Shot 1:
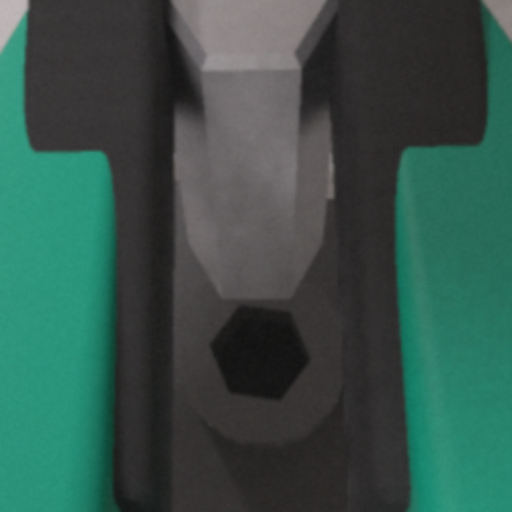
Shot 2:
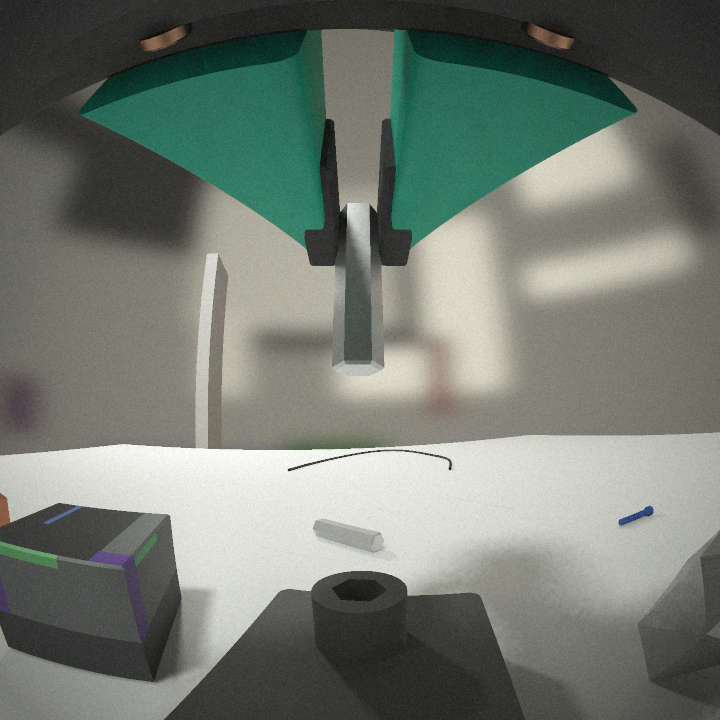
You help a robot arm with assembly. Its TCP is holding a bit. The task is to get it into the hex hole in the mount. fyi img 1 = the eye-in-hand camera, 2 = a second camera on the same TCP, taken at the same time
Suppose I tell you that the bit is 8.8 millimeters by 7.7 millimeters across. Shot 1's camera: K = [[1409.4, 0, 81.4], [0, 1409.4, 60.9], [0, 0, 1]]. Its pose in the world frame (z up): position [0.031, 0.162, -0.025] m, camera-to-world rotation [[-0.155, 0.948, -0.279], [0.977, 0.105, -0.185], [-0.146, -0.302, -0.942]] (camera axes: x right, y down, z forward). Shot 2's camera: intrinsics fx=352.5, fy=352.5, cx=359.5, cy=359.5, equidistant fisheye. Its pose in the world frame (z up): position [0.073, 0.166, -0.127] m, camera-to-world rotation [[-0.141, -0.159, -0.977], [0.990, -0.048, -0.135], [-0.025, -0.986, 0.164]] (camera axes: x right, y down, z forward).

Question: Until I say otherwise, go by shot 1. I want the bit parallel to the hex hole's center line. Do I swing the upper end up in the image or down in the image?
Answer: down
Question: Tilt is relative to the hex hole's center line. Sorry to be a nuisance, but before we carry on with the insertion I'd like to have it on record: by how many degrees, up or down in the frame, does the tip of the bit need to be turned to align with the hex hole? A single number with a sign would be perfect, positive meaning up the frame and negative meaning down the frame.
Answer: +9°
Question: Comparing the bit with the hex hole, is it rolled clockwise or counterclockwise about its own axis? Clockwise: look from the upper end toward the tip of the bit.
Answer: counterclockwise
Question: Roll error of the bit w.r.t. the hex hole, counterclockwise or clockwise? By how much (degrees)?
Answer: 8° counterclockwise
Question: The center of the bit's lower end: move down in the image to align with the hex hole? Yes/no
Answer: yes
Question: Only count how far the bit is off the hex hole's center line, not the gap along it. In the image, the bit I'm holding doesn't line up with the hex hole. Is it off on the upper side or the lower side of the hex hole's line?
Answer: upper
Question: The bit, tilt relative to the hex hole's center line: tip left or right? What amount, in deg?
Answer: 2° left
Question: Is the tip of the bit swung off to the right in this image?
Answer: No.
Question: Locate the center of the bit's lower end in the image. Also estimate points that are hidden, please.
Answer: (255, 245)
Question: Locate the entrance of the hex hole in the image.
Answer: (259, 352)
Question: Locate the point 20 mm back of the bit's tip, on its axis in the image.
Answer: (252, 121)
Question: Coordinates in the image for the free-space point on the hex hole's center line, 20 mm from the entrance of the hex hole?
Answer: (252, 324)
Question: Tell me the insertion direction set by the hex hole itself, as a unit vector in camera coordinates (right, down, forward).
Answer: [0.15, 0.30, 0.94]
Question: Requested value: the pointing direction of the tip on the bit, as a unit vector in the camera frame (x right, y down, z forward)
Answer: [0.12, 0.45, 0.88]
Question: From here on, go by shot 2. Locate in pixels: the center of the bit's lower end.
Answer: (358, 370)
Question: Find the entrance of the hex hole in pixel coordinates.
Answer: (359, 589)
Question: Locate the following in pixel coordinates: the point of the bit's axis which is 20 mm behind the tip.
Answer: (358, 269)
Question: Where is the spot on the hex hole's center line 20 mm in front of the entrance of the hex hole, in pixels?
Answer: (355, 476)
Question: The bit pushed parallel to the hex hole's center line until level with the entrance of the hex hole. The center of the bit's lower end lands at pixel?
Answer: (363, 581)
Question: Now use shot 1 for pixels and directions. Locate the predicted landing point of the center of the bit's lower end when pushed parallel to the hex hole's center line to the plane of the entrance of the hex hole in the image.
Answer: (267, 317)
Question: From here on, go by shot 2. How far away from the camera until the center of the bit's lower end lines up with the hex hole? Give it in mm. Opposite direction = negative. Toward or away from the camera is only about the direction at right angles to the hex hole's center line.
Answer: -3.1
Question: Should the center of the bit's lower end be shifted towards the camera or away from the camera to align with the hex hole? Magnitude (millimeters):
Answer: 3.1 mm towards
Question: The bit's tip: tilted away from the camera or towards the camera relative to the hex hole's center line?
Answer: towards
